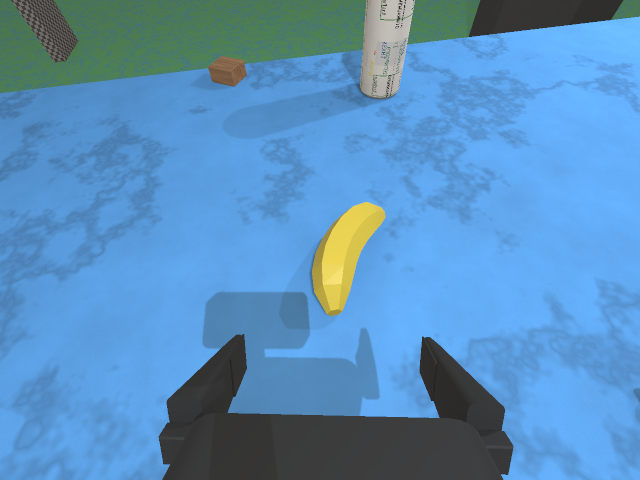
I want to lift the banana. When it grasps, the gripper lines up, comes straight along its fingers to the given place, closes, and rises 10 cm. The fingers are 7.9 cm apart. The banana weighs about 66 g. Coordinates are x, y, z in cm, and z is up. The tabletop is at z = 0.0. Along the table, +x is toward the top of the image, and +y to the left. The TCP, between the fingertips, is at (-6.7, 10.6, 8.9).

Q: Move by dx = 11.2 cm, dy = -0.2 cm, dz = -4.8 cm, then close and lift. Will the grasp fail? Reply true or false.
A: true

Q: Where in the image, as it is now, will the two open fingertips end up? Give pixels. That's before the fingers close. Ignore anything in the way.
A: (281, 224) and (382, 224)
